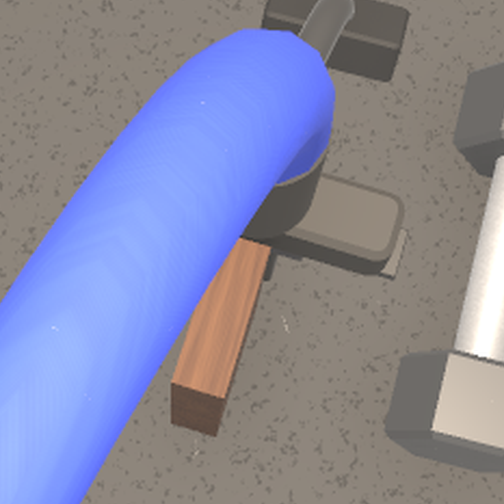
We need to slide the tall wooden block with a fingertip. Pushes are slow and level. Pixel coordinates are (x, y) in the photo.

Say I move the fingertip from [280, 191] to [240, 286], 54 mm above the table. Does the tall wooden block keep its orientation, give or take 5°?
Yes
